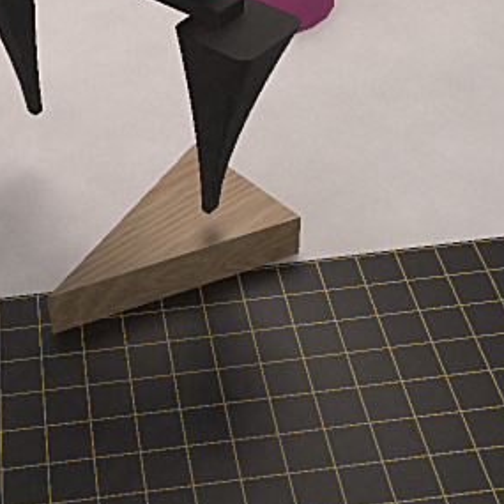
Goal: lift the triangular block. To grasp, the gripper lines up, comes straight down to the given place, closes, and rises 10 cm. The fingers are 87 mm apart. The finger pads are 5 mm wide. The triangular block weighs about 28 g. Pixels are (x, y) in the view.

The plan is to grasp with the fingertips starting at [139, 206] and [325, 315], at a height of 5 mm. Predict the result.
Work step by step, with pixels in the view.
Way in: clear.
The fingers overlap it by 13 mm from their tips.
Width at the pads: 43 mm
Once gripped, the pads press on it about 20° from head-on.
Weight: about 28 g
Center of mass: [184, 234], 4 mm horizontally from the middle of where it's gripped
The pads can hold that.
Answer: It's held firmly, and lifts cleanly.
